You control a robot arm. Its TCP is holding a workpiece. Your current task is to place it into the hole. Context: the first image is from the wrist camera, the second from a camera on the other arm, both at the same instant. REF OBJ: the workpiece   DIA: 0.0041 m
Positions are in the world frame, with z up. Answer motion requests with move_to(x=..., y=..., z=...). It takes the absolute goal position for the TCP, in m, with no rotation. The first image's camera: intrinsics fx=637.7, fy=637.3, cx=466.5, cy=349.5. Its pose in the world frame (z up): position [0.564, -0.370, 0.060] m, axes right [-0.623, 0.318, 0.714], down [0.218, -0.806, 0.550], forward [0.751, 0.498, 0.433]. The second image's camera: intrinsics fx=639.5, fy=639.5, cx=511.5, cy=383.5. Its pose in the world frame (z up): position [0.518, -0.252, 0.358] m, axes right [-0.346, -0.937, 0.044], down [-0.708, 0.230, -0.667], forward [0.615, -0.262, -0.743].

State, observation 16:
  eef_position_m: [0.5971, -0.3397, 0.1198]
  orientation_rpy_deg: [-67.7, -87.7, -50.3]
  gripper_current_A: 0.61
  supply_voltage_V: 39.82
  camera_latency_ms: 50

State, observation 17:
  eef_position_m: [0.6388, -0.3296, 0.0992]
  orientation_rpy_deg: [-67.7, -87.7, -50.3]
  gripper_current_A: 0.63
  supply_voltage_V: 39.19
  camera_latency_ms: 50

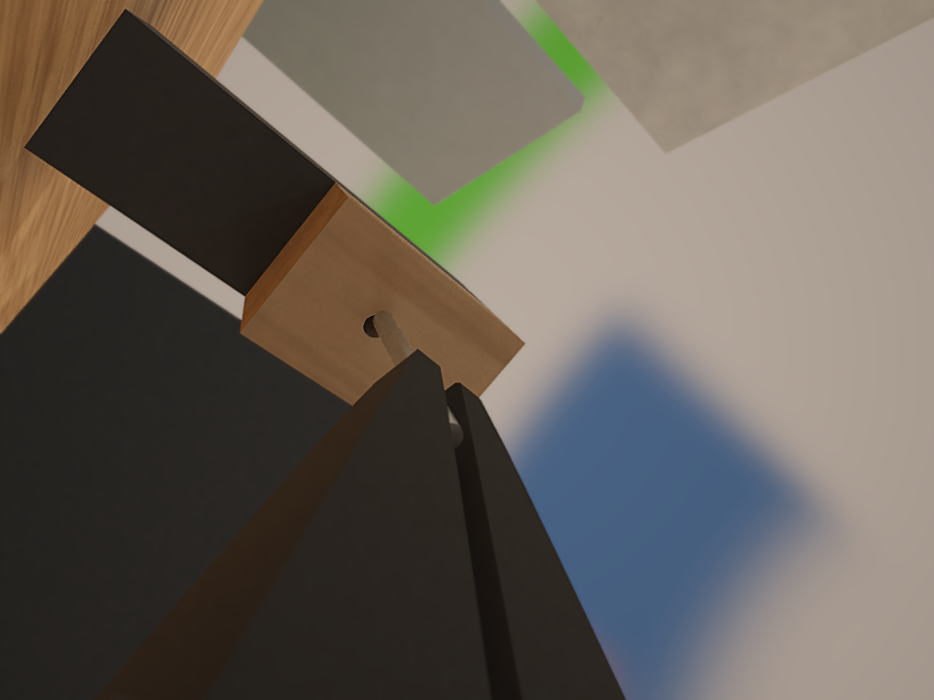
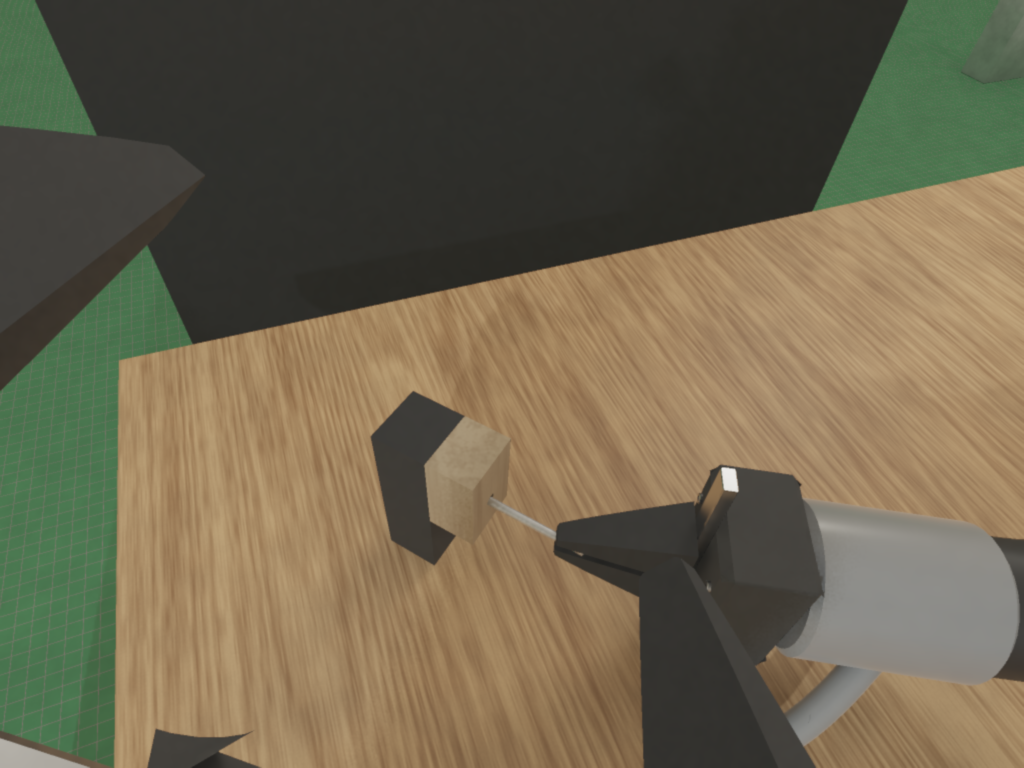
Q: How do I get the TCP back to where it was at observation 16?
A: move_to(x=0.5971, y=-0.3397, z=0.1198)

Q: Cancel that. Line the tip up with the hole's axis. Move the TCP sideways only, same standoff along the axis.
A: move_to(x=0.6400, y=-0.3310, z=0.0988)

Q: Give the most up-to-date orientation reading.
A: [-67.7, -87.7, -50.3]

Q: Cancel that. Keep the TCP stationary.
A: move_to(x=0.6388, y=-0.3296, z=0.0992)
